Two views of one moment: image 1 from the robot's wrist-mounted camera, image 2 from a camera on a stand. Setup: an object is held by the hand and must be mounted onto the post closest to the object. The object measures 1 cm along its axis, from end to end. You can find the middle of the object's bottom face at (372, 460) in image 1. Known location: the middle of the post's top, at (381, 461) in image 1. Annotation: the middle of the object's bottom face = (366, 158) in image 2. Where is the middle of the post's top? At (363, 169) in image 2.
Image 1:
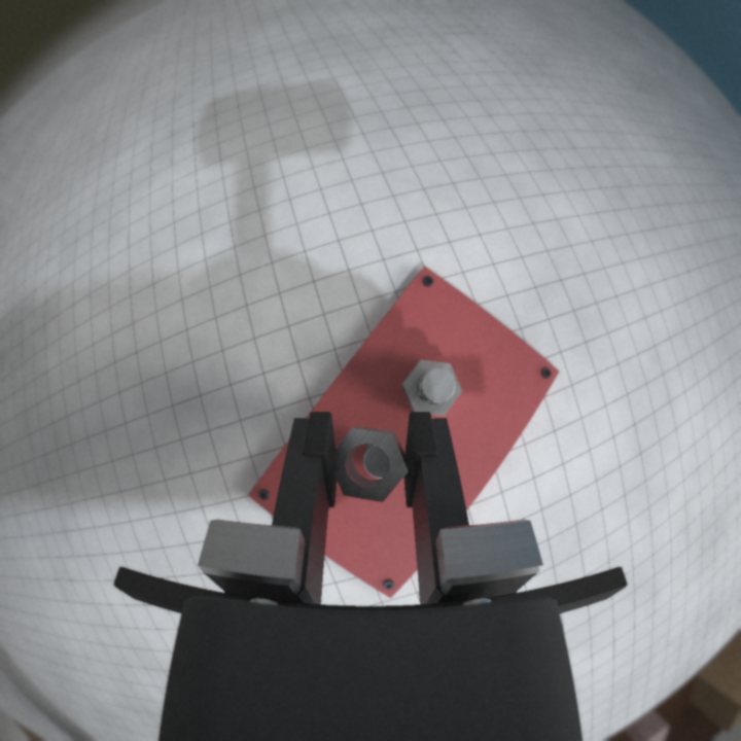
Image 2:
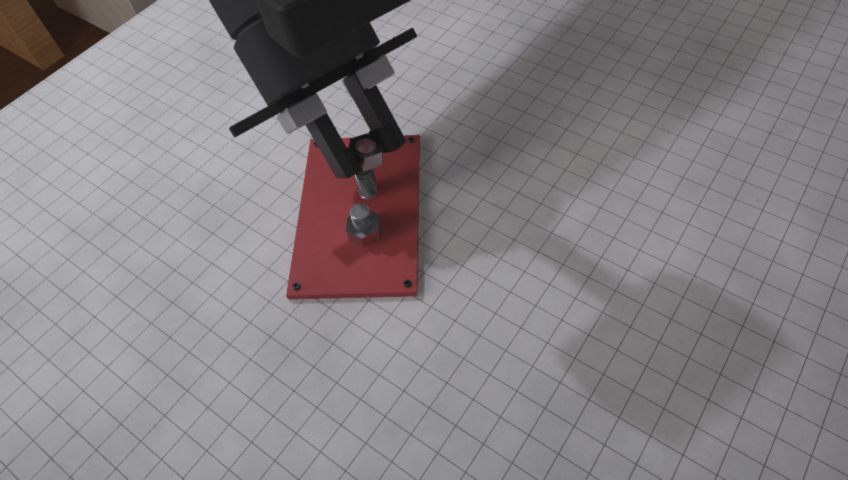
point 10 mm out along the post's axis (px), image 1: (381, 466)
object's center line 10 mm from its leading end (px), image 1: (367, 465)
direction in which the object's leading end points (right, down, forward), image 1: [0.16, 0.11, 0.98]
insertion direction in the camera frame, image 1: [0.01, 0.13, 0.99]
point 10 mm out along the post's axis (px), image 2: (360, 158)
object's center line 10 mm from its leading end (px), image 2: (365, 145)
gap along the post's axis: 9.0 mm
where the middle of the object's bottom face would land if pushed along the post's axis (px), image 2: (368, 168)
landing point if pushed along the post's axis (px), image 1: (373, 456)

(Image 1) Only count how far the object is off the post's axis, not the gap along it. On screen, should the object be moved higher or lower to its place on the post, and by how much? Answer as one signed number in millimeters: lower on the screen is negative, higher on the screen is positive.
-1.7 mm

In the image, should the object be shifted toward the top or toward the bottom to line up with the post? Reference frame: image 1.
Toward the bottom

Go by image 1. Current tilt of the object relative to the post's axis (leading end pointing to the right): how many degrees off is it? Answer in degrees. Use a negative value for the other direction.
8

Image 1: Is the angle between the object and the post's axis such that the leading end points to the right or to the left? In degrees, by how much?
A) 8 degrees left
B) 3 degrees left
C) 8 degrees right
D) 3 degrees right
C

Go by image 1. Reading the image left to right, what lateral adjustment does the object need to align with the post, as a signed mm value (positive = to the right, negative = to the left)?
+2.6 mm
